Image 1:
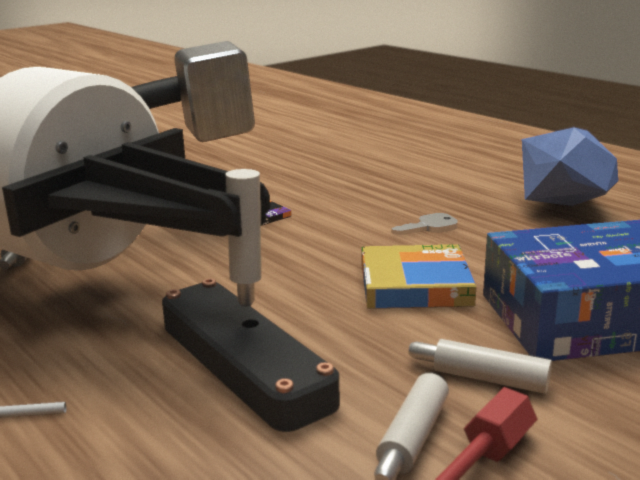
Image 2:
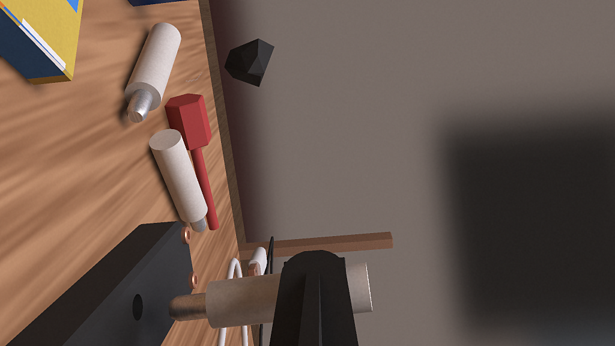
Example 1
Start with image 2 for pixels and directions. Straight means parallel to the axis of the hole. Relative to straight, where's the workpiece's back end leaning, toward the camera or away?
It's leaning toward the camera.
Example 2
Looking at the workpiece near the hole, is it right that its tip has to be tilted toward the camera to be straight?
Yes
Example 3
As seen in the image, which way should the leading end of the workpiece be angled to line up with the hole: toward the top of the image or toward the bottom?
top
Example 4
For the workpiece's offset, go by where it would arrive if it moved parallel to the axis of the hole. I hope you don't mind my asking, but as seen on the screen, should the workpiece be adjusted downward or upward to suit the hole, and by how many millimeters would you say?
Upward, 1.1 mm
